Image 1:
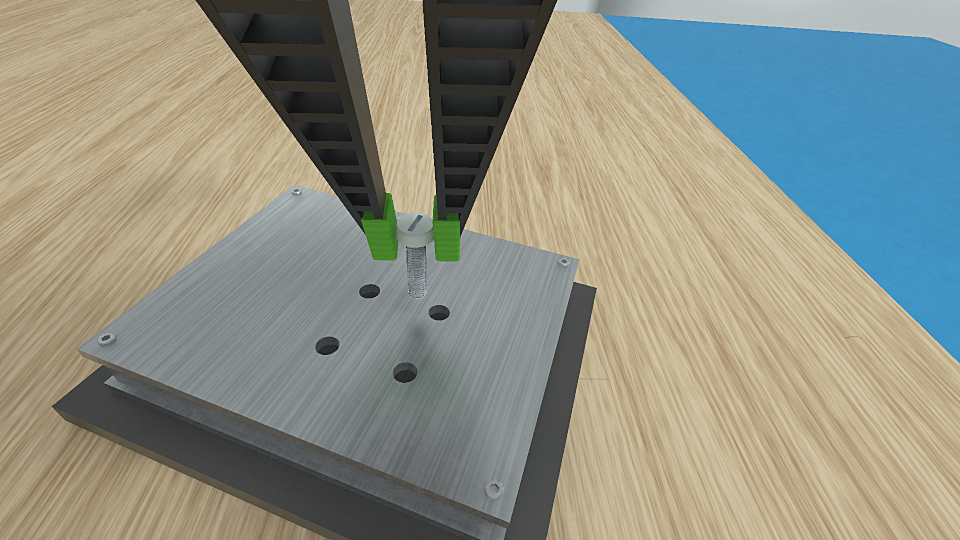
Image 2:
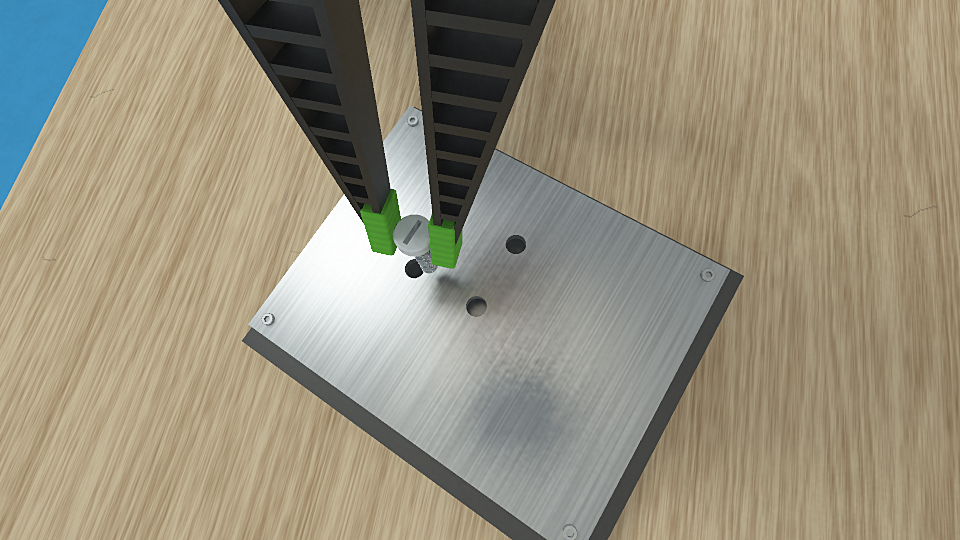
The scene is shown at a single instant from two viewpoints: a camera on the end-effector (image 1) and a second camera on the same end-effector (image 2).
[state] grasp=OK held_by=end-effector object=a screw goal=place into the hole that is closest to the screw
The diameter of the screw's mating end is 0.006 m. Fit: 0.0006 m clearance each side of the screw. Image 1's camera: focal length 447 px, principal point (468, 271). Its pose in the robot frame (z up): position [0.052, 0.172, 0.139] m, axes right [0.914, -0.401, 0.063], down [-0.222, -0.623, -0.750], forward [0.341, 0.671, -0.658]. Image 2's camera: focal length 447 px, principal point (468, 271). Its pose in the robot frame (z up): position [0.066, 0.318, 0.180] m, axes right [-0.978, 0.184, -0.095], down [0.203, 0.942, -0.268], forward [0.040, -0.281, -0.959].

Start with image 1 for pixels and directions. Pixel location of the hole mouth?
(439, 312)
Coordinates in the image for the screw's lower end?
(417, 292)
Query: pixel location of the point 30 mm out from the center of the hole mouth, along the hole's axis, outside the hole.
(441, 241)
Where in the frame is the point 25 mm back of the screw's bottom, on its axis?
(415, 232)
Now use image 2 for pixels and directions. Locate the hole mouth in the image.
(414, 268)
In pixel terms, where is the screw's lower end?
(429, 265)
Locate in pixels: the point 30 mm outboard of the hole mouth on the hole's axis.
(392, 240)
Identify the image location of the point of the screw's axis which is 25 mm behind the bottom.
(414, 236)
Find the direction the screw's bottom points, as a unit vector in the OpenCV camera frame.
[0.08, 0.31, 0.95]
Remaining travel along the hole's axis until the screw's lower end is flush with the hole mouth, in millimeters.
8.8 mm
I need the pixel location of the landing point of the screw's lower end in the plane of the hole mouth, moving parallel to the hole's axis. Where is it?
(433, 272)
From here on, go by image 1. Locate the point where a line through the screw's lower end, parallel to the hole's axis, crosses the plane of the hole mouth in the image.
(417, 311)
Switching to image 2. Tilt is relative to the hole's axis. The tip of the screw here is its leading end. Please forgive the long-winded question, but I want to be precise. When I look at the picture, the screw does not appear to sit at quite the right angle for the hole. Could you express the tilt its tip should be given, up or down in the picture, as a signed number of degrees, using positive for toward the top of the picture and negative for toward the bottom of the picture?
+2°
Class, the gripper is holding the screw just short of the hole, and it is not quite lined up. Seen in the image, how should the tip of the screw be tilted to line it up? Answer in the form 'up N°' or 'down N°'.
up 2°
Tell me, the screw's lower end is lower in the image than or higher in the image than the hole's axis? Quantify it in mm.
Lower, 1.6 mm
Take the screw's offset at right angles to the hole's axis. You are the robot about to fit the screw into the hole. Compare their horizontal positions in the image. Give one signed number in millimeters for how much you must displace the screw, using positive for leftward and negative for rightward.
+7.0 mm
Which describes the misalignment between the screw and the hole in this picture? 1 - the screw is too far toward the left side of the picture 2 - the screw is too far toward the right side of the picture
2
